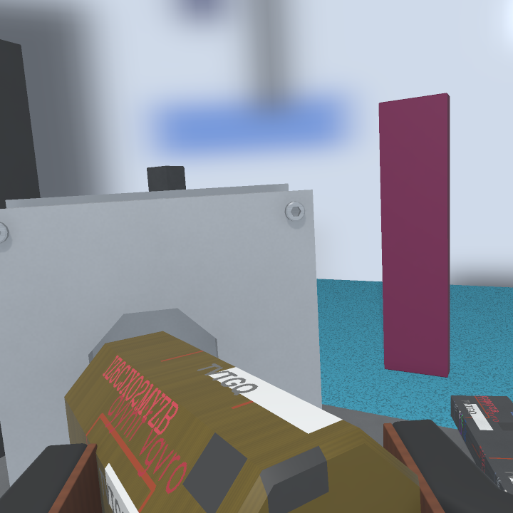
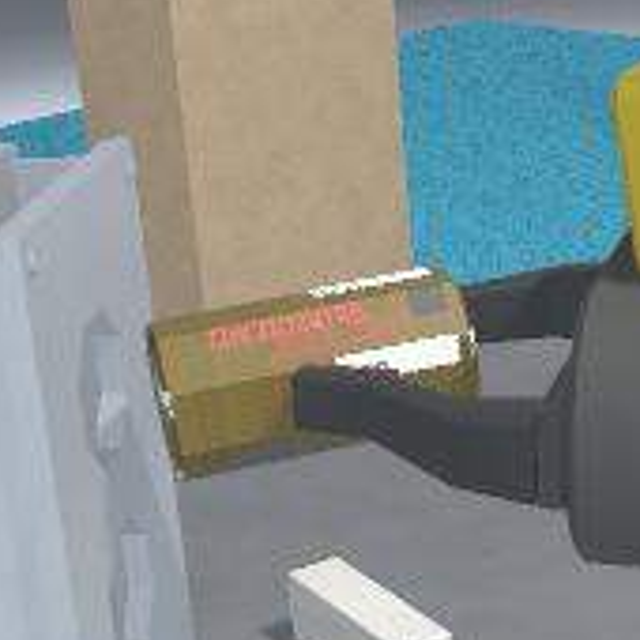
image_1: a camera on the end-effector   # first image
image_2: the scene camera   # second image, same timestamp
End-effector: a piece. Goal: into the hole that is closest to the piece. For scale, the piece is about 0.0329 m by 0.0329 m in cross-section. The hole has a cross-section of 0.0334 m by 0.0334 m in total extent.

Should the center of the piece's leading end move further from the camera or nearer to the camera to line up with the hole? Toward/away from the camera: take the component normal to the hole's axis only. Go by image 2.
further
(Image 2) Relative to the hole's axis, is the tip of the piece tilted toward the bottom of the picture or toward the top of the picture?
down
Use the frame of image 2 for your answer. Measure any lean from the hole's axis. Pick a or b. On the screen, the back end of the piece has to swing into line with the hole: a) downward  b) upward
a
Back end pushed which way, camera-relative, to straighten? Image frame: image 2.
Toward the camera.
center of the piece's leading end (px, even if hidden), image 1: (140, 403)
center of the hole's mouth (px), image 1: (156, 371)
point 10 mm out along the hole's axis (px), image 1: (155, 386)
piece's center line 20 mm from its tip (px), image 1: (171, 434)
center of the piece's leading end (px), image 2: (160, 403)
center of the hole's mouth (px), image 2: (103, 389)
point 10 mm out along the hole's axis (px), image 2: (147, 388)
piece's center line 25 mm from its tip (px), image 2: (272, 380)
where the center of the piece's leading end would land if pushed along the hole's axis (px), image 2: (100, 404)
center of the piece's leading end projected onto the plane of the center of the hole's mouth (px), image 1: (143, 380)
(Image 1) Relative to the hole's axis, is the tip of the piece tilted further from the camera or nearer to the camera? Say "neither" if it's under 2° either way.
further
